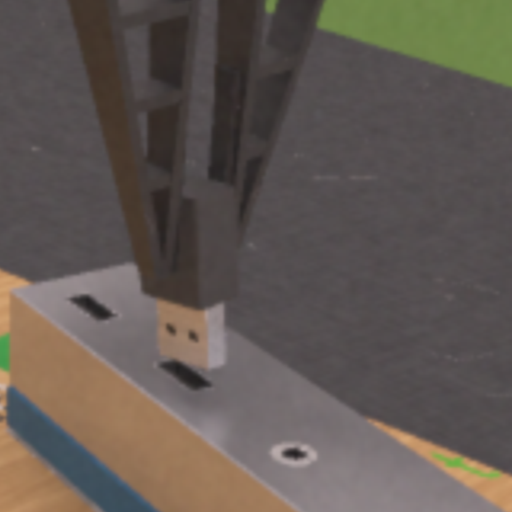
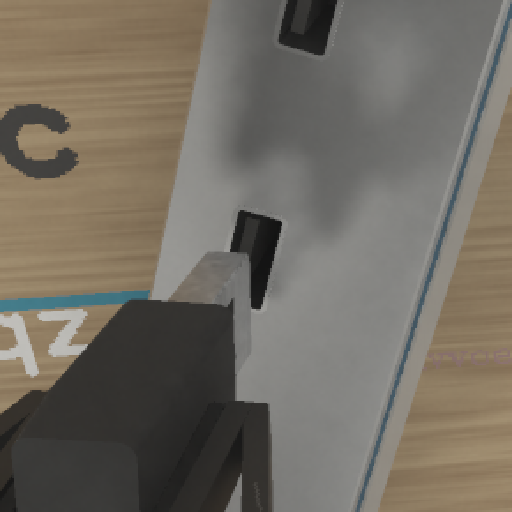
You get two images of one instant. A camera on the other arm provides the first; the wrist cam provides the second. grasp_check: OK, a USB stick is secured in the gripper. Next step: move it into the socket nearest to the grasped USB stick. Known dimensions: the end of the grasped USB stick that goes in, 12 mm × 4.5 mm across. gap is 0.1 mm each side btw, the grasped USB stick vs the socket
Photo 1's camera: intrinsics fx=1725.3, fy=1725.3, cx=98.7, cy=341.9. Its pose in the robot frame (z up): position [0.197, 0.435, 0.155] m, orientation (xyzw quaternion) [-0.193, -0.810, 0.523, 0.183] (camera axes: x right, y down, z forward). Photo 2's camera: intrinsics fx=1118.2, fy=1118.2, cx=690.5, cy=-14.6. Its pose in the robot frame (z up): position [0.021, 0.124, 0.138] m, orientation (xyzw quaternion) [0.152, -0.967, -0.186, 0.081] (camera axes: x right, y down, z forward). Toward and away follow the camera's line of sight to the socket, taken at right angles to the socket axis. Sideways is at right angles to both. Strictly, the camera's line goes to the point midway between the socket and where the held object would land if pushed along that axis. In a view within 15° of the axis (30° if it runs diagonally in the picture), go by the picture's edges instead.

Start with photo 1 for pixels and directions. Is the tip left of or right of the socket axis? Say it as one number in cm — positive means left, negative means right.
-0.12

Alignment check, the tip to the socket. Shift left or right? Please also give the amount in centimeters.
0.12 cm left

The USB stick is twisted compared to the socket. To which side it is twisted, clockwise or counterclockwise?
Counterclockwise

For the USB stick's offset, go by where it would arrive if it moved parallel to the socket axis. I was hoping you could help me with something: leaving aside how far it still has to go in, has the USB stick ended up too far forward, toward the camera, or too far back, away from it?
forward

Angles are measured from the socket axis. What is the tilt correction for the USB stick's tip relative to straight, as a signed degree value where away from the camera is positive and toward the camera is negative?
+4°

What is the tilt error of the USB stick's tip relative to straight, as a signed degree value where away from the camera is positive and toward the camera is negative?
-4°

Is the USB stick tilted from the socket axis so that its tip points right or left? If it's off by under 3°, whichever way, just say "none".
right

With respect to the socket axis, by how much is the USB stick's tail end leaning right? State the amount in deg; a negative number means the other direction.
-4
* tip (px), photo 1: (192, 359)
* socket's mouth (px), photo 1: (184, 374)
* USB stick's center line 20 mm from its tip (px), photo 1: (188, 250)
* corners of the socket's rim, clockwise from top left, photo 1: (155, 364), (177, 358), (215, 385), (192, 391)
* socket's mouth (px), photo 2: (250, 260)
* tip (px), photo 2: (229, 301)
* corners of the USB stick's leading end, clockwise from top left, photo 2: (206, 249), (250, 252), (252, 352), (210, 349)
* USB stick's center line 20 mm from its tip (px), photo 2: (144, 422)
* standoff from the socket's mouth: 0.42 cm
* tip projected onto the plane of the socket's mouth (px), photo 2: (243, 278)
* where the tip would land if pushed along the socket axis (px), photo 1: (191, 380)
